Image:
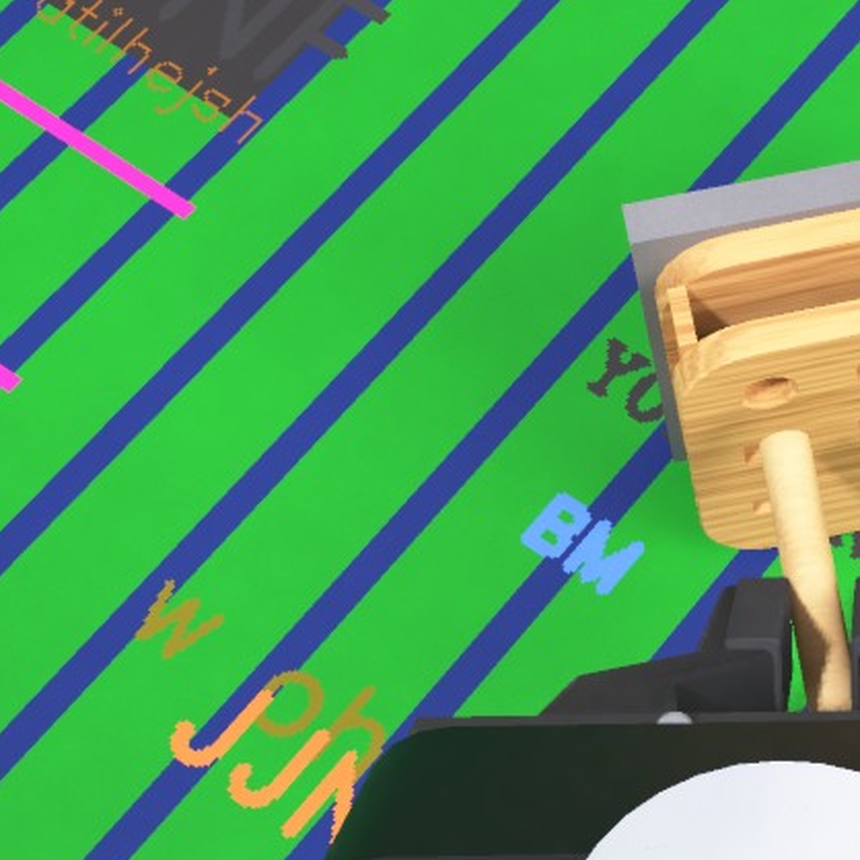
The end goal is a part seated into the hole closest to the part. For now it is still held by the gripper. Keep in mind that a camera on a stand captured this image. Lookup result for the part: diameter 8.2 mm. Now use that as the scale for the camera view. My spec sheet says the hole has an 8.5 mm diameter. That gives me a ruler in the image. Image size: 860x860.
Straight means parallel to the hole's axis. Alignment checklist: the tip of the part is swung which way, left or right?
right
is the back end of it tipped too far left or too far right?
left
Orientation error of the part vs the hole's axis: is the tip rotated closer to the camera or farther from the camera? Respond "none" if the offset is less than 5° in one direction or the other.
none
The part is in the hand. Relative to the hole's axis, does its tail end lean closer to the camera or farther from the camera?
Farther
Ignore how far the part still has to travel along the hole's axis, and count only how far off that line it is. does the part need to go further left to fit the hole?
yes
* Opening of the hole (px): (769, 393)
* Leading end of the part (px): (784, 442)
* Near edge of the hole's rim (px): (766, 380)
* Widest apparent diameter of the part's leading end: 50 px
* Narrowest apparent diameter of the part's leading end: 22 px
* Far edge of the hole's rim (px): (771, 405)
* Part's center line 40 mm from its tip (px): (827, 670)
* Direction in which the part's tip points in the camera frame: [-0.21, -0.89, 0.41]
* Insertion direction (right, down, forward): [-0.24, -0.86, 0.45]
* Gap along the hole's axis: 9.5 mm
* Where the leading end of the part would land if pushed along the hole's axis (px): (772, 392)
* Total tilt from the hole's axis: 3.4°
